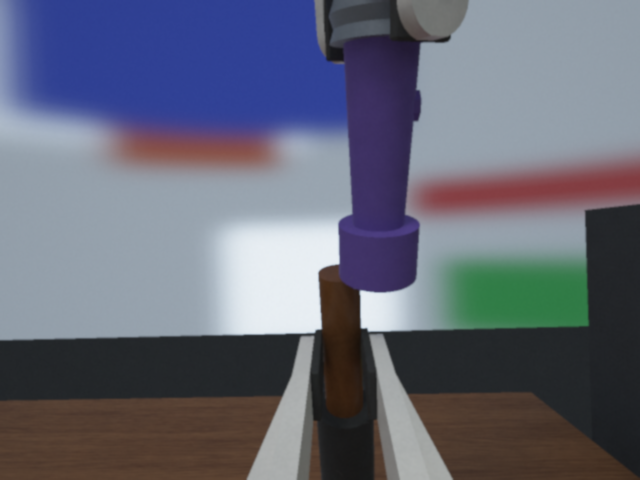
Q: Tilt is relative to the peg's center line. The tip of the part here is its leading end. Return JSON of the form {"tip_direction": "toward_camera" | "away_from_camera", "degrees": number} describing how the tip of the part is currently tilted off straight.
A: {"tip_direction": "away_from_camera", "degrees": 2}
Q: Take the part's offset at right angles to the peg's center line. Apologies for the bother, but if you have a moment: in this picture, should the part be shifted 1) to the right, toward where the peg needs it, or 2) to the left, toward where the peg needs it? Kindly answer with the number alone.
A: 2
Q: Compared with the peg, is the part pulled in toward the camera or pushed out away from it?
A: Pulled in
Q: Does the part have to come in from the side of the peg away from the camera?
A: No
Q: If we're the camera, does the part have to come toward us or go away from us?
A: away from us
